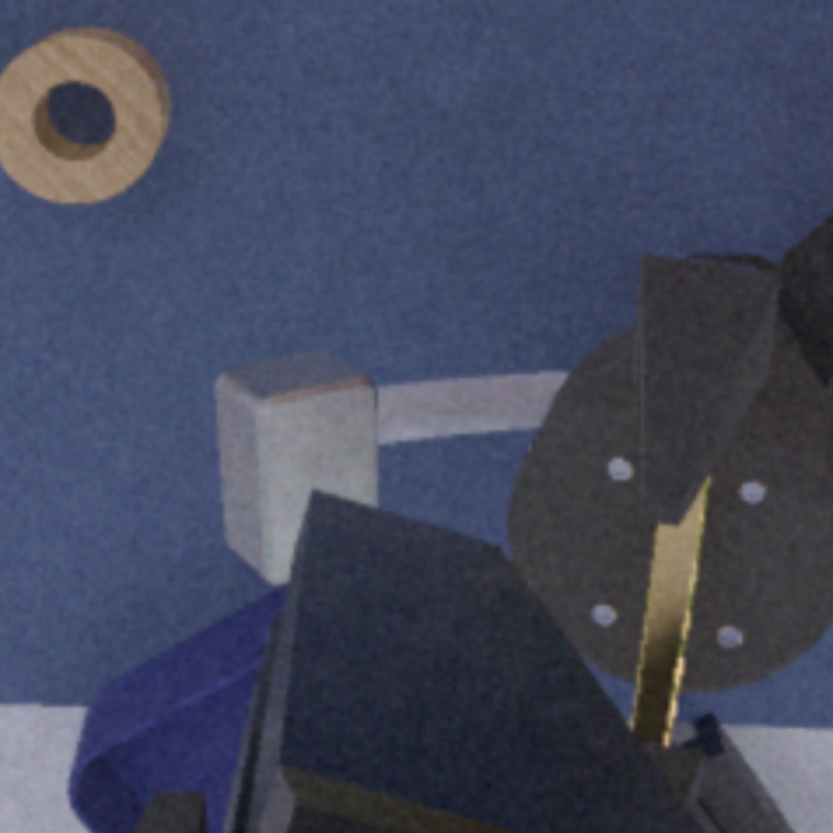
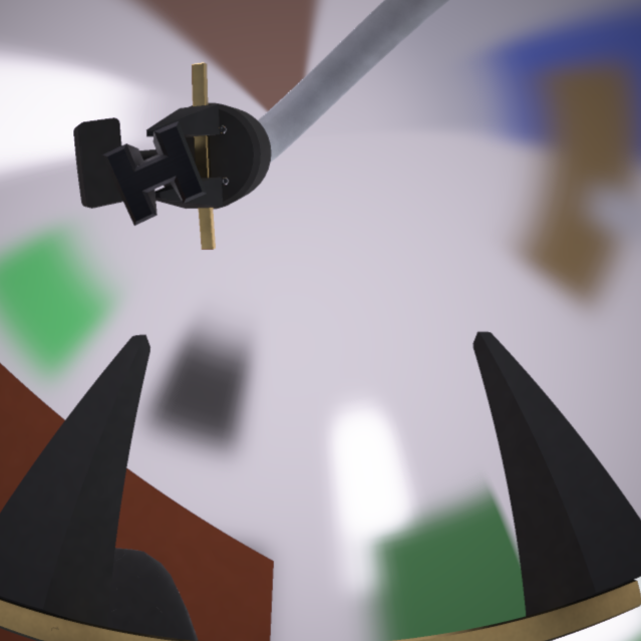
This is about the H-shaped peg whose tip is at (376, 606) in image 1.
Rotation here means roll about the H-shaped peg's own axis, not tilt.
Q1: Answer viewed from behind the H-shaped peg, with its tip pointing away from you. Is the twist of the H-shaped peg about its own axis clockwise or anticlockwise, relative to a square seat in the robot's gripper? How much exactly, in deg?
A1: 18° clockwise

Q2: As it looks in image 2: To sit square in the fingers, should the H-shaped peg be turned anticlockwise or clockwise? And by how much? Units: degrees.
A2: 18° clockwise

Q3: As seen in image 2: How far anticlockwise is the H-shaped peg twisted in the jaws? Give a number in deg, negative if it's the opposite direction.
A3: 18

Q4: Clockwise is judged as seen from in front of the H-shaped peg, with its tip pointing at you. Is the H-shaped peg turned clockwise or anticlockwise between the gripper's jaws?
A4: anticlockwise
